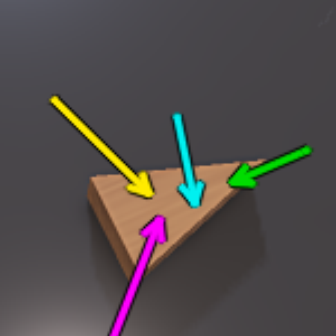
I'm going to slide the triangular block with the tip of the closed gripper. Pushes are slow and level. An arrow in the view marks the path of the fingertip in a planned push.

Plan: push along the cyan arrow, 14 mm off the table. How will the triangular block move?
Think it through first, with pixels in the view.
The push goes from (177, 116) to (194, 203).
In the view, it goes mostly down.
The center of mass is at (161, 212). Projected to the push's height, it's at (163, 207).
The push's line passes right of the center of mass.
Pushing down, right of the center of mass, turns it clockwise.
Answer: It slides, and turns clockwise by about 20° (seen from above).
